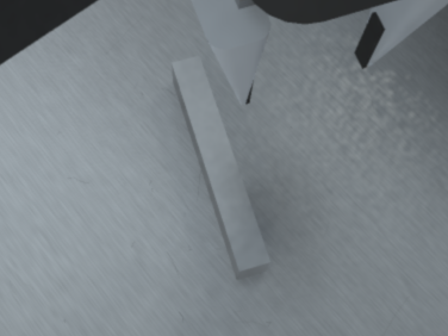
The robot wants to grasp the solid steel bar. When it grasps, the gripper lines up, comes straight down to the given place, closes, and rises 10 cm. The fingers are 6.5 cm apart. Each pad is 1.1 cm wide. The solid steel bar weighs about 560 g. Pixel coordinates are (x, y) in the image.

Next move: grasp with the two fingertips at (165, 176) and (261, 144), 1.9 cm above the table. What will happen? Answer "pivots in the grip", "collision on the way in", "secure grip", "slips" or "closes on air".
secure grip
